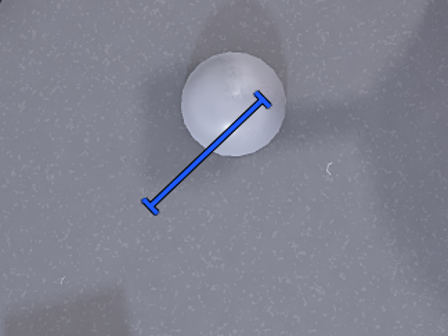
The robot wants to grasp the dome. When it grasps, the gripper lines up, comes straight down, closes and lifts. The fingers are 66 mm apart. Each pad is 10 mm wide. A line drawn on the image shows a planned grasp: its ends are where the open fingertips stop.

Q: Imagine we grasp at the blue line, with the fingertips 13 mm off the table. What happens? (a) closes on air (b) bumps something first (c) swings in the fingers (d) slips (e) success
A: b
